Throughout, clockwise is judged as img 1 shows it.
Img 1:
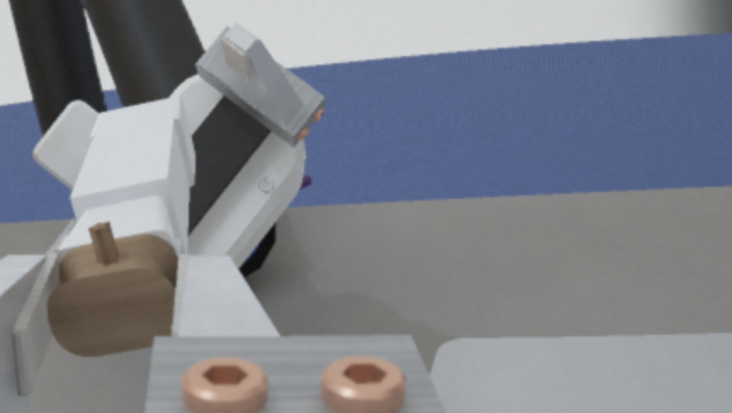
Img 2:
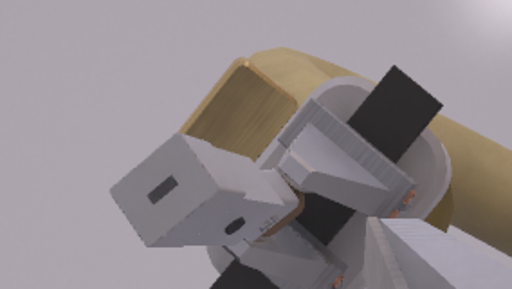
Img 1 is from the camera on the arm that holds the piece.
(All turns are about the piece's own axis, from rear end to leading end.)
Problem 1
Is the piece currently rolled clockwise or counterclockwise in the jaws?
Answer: Counterclockwise
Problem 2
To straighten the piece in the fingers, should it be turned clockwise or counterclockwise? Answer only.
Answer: Clockwise
